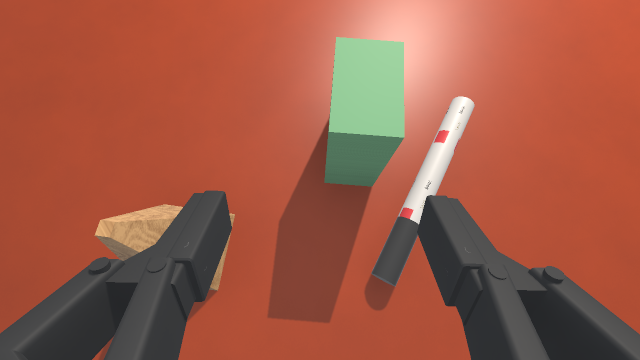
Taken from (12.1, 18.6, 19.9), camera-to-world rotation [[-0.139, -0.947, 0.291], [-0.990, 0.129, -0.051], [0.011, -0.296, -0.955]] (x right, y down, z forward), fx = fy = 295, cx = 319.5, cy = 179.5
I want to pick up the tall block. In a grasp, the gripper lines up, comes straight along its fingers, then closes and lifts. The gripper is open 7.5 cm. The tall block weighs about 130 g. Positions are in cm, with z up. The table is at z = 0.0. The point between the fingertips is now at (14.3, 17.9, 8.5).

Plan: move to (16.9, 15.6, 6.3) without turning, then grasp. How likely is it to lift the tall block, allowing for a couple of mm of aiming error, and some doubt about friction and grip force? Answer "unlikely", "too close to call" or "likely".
unlikely

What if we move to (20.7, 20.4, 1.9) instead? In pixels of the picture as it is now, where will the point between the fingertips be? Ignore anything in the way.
(272, 141)

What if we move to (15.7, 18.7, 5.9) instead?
(303, 195)

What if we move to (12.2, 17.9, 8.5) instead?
(333, 267)

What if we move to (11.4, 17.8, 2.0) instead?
(331, 283)
